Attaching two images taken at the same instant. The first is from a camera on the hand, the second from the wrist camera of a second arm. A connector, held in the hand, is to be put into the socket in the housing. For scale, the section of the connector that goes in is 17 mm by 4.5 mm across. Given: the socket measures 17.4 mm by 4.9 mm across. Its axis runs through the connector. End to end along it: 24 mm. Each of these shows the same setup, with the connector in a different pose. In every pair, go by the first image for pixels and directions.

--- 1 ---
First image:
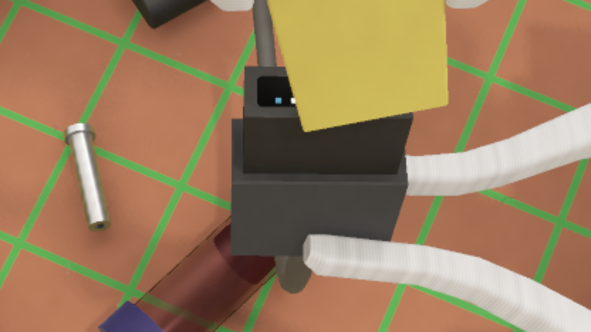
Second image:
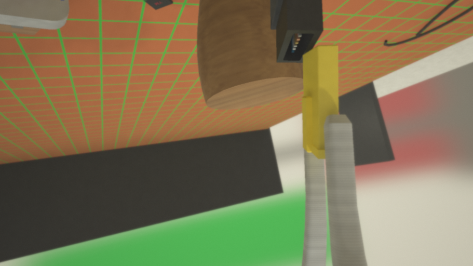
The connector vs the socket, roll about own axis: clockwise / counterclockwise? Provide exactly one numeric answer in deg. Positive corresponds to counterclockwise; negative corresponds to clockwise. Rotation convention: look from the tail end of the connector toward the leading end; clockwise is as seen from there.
1.4

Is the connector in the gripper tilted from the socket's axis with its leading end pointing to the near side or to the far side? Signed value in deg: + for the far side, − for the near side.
5.6

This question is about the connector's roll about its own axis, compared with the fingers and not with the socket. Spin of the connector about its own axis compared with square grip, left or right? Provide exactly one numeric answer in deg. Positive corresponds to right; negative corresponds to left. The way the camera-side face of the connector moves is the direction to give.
0.3

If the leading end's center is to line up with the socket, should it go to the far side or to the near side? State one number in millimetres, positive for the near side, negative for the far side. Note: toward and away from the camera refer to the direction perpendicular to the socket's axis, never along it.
-3.1

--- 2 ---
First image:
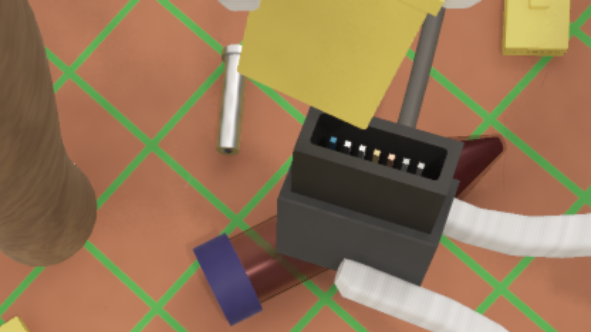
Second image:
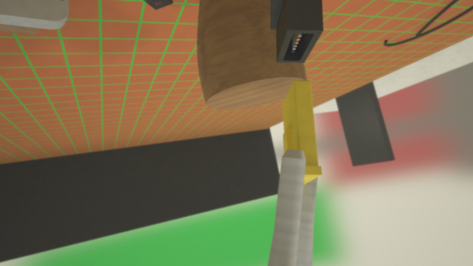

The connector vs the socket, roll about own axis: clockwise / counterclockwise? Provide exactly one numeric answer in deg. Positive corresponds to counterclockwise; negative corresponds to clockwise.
-2.5

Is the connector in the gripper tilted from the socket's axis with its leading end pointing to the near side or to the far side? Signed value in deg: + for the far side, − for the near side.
2.7

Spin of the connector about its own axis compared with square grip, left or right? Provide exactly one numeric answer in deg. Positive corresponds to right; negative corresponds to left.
-23.8

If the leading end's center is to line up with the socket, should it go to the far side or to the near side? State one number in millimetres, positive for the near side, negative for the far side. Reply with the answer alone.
0.8

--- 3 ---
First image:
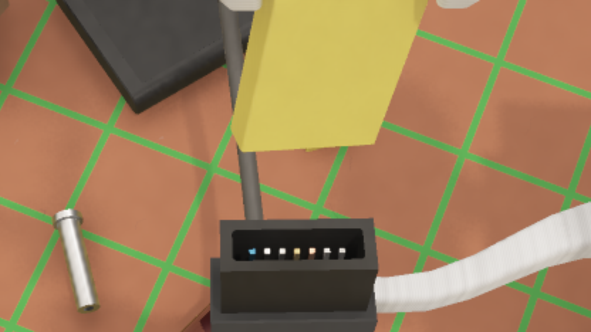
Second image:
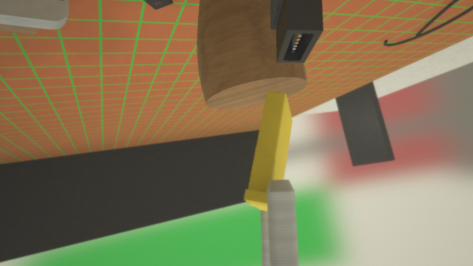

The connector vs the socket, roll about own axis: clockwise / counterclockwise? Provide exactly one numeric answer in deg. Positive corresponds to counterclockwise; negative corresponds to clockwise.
15.3

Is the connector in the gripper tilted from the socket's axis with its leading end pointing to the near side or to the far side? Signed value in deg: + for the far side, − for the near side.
-12.4

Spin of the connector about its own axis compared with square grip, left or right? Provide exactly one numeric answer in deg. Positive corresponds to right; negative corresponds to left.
16.3

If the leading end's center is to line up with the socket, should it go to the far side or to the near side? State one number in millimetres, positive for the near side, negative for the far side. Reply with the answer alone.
4.2
